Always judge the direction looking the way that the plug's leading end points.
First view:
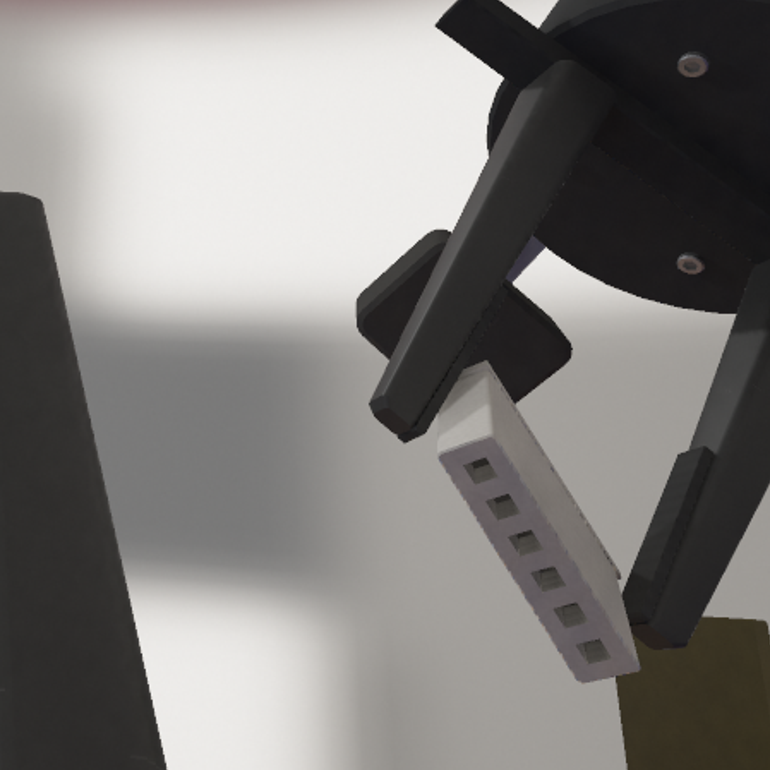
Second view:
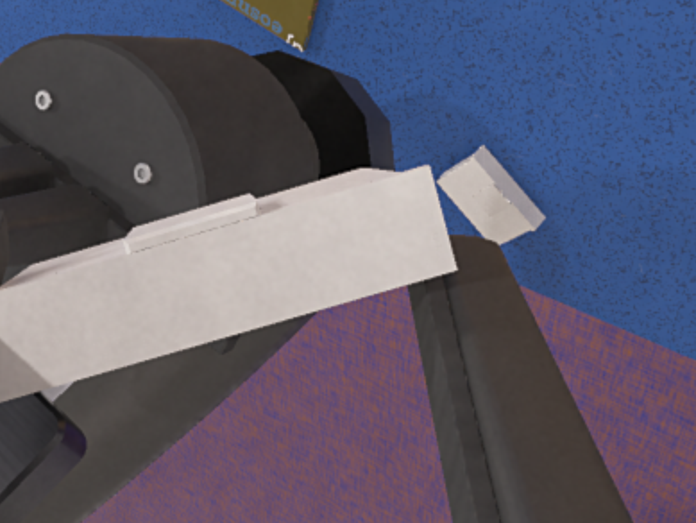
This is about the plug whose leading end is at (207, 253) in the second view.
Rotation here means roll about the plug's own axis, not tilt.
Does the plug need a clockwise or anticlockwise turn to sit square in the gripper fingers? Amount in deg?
clockwise, 19°
